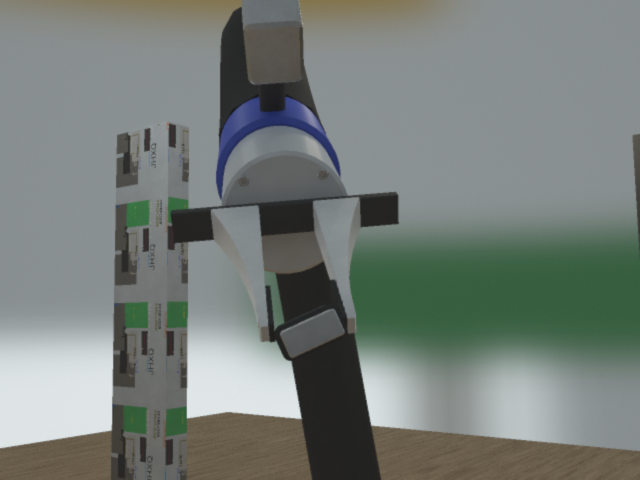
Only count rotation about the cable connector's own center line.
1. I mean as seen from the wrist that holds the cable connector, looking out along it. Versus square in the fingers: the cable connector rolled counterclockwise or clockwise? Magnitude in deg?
Clockwise, 19.1°
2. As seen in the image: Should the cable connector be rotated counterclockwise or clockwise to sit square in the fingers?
Clockwise
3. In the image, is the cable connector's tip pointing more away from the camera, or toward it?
Toward
